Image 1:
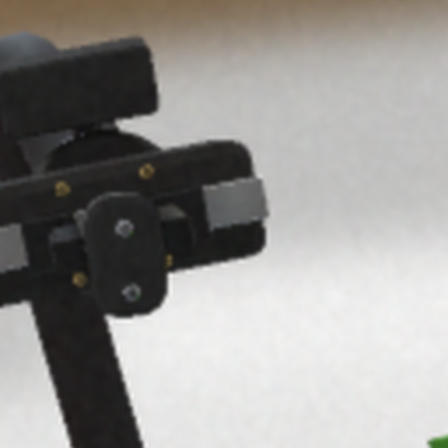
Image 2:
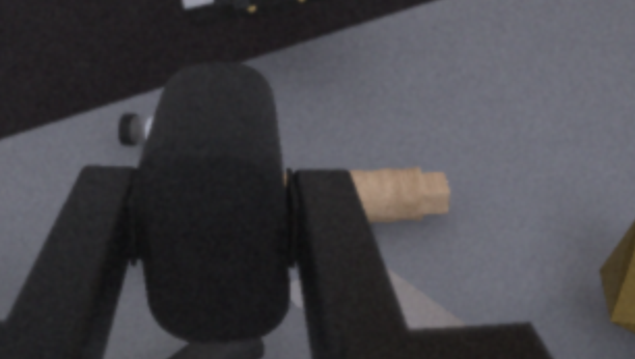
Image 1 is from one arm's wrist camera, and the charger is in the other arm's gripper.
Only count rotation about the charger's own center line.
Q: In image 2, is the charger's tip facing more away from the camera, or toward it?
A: Away
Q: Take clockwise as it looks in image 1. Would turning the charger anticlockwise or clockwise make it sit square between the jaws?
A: Anticlockwise
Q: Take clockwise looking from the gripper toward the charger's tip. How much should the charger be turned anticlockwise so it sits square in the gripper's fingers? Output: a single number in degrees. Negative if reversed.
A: -5
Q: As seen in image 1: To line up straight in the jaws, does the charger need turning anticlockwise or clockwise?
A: Anticlockwise
